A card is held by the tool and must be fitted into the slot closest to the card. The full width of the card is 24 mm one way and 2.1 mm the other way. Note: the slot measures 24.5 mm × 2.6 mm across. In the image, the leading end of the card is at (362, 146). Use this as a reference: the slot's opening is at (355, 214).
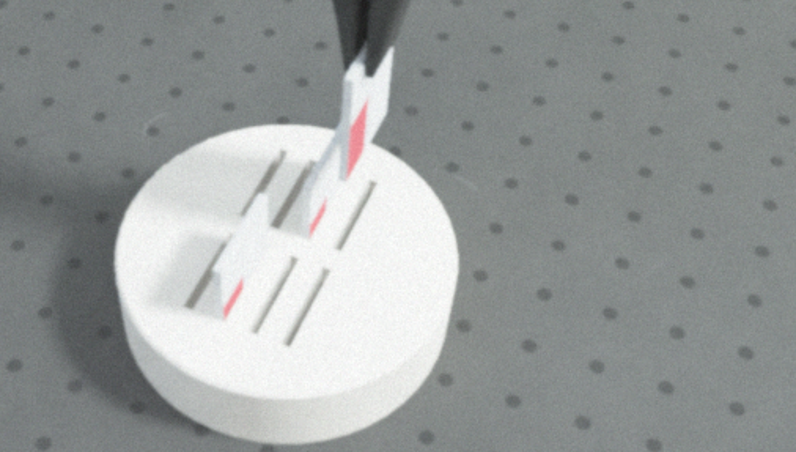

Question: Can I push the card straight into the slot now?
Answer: Yes. It's lined up and straight, so guide it straight in.
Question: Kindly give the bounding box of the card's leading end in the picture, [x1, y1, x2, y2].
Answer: [337, 110, 385, 183]
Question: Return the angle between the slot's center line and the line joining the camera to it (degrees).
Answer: 39°
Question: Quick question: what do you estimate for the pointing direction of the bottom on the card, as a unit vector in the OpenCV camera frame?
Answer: [0.02, 0.60, 0.80]
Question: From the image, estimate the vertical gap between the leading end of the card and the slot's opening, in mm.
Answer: 25 mm
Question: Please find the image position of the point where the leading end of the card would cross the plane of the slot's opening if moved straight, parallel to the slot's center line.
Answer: (356, 214)
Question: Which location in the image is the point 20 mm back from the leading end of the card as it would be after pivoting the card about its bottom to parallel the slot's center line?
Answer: (367, 83)
